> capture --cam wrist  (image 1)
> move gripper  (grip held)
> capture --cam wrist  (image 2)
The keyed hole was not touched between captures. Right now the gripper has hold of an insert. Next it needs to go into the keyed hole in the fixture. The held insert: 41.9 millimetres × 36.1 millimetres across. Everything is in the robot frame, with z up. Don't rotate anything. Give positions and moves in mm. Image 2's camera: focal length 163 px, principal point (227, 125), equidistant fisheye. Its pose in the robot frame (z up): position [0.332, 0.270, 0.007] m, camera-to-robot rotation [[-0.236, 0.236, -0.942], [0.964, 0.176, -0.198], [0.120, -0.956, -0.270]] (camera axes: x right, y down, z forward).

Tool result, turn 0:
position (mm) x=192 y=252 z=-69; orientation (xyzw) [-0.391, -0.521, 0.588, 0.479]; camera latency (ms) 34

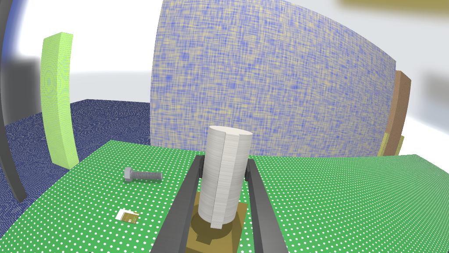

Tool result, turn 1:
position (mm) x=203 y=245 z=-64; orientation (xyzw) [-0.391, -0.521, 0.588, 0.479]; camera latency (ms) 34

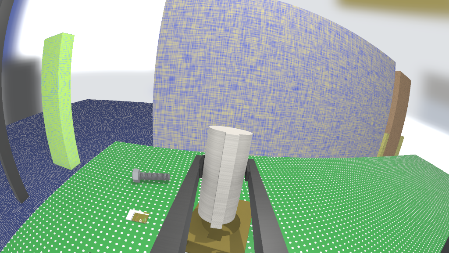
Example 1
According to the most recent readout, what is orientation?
[-0.391, -0.521, 0.588, 0.479]

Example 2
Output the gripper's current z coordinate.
-64 mm

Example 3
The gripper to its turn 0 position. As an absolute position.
x=192 y=252 z=-69
